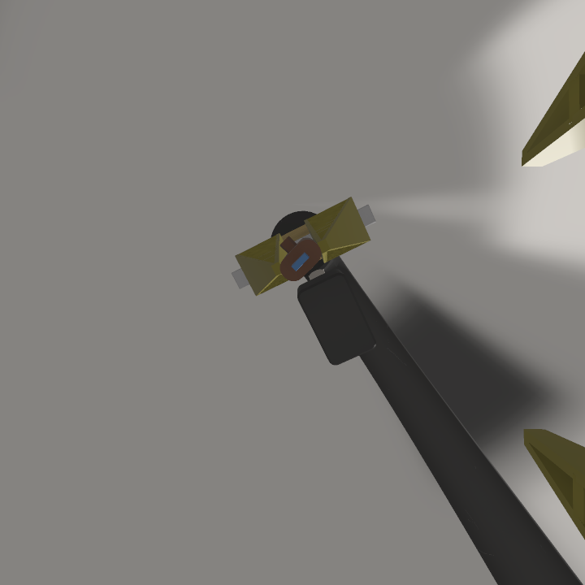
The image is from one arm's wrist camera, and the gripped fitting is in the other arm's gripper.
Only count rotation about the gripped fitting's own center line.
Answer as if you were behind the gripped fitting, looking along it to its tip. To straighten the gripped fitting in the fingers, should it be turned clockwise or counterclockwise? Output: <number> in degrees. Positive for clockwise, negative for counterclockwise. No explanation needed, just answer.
-19
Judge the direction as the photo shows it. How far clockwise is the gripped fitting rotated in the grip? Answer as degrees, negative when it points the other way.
-19
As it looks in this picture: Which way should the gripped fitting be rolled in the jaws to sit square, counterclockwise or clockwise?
clockwise
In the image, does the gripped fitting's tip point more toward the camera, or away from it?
toward
